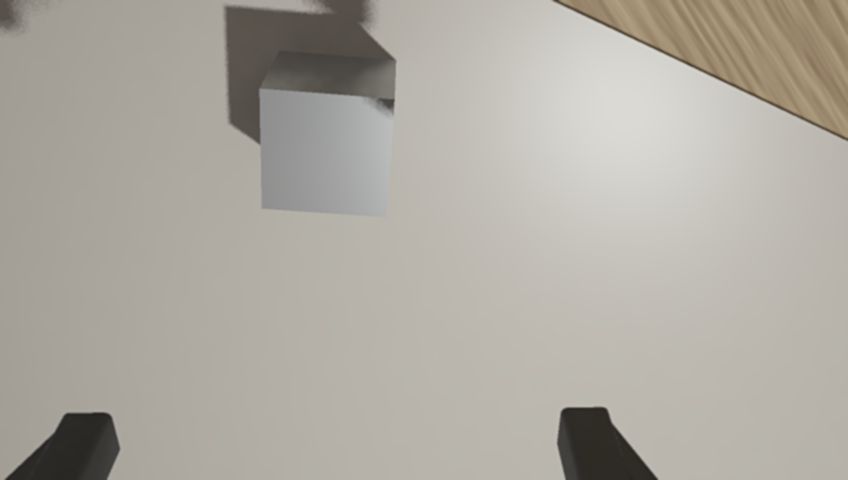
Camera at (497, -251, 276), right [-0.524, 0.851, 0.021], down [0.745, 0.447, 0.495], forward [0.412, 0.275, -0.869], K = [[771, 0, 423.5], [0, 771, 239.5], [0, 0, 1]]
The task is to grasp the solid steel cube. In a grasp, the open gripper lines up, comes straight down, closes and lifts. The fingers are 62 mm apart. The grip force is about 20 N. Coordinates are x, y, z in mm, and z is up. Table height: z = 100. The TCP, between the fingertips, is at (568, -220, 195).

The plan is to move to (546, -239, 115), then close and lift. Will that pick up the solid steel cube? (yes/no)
no

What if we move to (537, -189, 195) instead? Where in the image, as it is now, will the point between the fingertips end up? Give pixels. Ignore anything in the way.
(646, 369)

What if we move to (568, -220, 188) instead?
(342, 394)
